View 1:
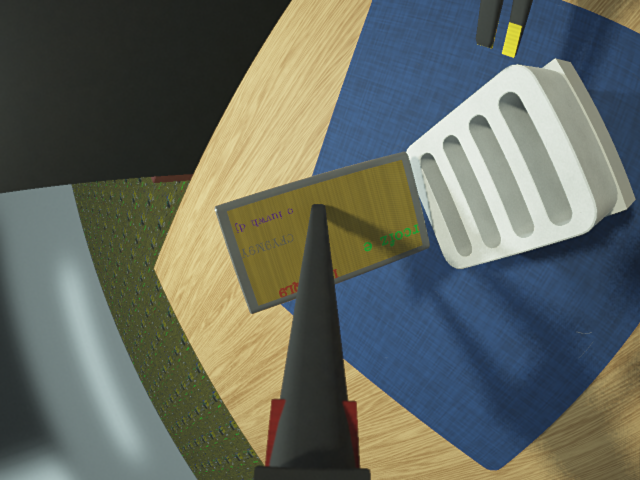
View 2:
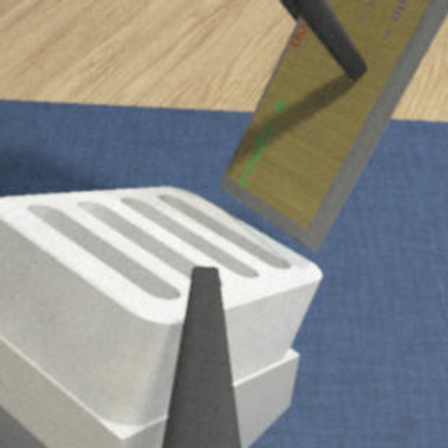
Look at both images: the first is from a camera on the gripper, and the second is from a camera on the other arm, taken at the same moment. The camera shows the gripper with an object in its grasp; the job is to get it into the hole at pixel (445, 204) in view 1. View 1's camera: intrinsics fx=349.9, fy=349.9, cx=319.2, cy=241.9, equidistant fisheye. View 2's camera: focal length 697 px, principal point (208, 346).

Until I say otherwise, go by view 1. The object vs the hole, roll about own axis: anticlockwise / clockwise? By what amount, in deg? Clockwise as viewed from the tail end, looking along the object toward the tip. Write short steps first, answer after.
Across its tip, its midline runs from (404, 152) to (427, 246)
Matched to the hole, that would run from (398, 156) to (434, 246)
So it's rolled about 17° clockwise
So: clockwise, 17 degrees

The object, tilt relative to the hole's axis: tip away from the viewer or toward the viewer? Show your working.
Tip at (417, 200)
50 mm back along its center line: (331, 228)
If it were straight, that would be at (337, 226)
The difference has a component of 8.8 px away from the viewer
At about 0.95 px/mm, that's 8.8 / 0.95 = 9.3 mm
Its tail end leans asin(9.3 / 50) = 11° that way, so its tip points toward the viewer
So: toward

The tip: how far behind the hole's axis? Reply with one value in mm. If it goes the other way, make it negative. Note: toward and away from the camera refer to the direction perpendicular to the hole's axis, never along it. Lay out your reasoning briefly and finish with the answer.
View 1: tip at (417, 200), hole at (445, 204)
View 2: tip at (264, 216), hole at (222, 229)
Let g be the gap along the axis, d the offset away from view 1's camera, and s the offset downward in view 1
s ≈ -6.8 mm
In view 1 it looks 13.9 mm out along the axis: 0.71 g + 0.71 d + 0.02 s = 13.9
In view 2 it looks 9.3 mm out along the axis: 0.95 g + 0.26 d + 0.19 s = 9.3
Solving: g = 7.9 mm, d = 11.9 mm
So: +11.9

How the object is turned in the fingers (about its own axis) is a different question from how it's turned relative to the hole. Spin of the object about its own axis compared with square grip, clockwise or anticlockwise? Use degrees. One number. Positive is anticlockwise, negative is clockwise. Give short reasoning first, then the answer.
Across its tip, its midline runs from (404, 152) to (427, 246)
Square in the fingers, that would run from (418, 156) to (414, 238)
So it's rolled about 29° anticlockwise
So: +29
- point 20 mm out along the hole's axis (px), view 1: (418, 214)
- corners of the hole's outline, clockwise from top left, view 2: (152, 194), (173, 193), (295, 266), (278, 271)
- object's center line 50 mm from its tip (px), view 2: (334, 80)
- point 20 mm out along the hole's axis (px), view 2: (241, 176)
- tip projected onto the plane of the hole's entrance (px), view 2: (256, 237)
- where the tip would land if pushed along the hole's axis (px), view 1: (427, 197)
